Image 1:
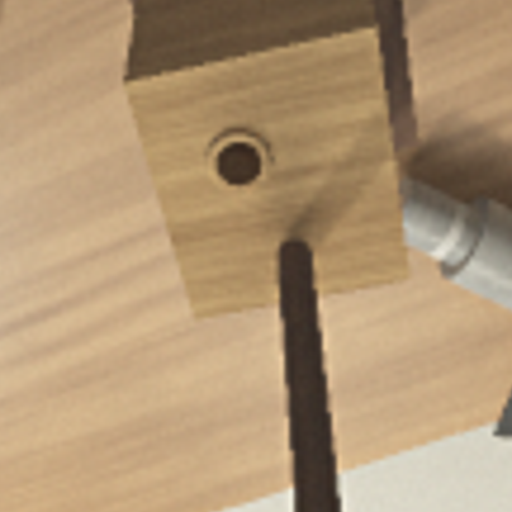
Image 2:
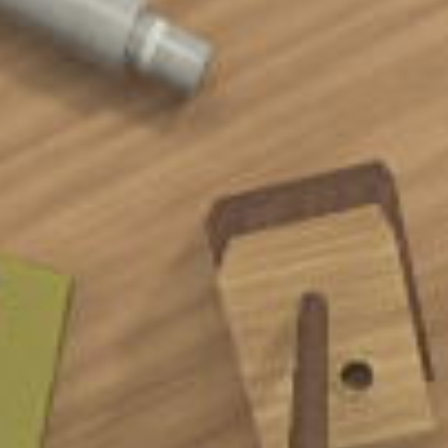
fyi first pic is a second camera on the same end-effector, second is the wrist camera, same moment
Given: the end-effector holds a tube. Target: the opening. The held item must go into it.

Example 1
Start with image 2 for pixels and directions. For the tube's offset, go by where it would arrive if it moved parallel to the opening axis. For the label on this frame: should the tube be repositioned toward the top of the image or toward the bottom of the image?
Bottom
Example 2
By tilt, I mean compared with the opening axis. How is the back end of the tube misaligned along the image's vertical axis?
Tilted down
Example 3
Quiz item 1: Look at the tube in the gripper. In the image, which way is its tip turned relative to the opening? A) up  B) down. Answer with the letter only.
A
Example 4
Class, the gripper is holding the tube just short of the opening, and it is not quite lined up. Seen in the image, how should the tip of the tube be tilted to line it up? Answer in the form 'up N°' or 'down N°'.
down 4°
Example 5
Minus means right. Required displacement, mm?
-8.3 mm
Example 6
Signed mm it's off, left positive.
8.3 mm
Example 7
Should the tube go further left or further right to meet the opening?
right
